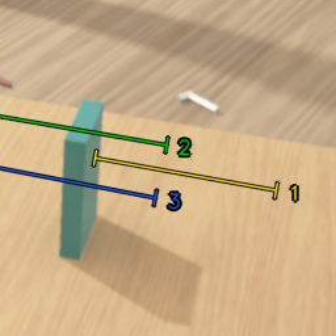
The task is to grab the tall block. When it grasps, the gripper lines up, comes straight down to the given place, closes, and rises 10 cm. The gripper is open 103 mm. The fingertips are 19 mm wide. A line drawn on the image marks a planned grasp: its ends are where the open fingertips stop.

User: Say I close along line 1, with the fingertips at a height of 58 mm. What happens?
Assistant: A finger hits the tall block on the way in.
